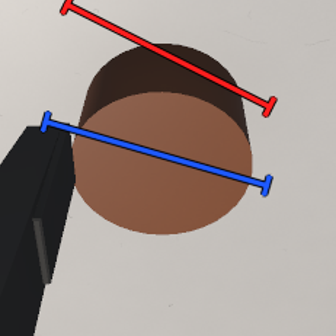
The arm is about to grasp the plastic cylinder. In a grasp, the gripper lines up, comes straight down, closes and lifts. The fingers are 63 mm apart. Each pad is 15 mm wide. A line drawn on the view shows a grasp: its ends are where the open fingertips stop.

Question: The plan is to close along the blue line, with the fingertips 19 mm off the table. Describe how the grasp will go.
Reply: It's held firmly, and lifts cleanly.
